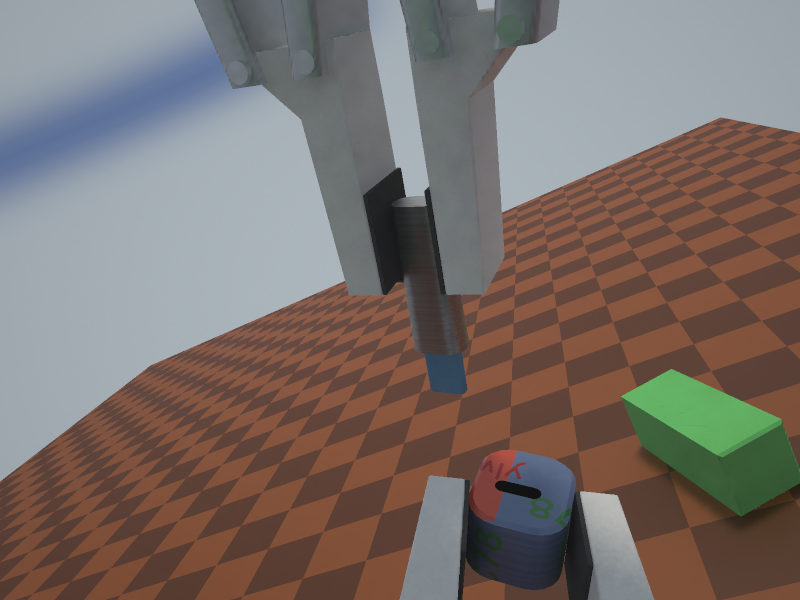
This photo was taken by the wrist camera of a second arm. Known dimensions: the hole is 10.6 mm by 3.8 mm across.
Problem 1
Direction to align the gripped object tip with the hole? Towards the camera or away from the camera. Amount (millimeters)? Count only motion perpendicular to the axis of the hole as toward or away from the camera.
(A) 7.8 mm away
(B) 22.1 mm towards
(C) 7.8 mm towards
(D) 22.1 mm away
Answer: B
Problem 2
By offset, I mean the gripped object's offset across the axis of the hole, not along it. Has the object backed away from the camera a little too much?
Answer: Yes
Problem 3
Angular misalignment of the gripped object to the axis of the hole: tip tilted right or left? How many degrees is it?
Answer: right, 10.1°
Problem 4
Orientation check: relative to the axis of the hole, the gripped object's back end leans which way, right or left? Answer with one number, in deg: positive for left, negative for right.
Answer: 10.1
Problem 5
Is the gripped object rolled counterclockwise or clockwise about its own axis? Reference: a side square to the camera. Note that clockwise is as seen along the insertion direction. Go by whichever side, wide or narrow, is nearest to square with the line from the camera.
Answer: clockwise
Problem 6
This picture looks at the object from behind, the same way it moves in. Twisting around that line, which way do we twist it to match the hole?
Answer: Counterclockwise.
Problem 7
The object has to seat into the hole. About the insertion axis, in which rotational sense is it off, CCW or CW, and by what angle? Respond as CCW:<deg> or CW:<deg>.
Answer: CW:4.9
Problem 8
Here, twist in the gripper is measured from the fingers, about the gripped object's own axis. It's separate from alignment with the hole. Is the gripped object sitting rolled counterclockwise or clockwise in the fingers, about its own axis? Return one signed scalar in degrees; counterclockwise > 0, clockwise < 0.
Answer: -4.9
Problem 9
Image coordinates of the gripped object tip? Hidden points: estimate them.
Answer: [449, 390]
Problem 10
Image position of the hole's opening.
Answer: [518, 489]
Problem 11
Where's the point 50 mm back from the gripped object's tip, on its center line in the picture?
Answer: [417, 201]
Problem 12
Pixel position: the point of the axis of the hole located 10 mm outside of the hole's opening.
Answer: [521, 454]
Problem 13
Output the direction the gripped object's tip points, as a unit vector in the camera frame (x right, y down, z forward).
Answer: [0.17, 0.90, 0.41]
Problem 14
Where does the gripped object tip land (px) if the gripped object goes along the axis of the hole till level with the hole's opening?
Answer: [447, 425]
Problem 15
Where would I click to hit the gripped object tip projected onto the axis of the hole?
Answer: [521, 451]
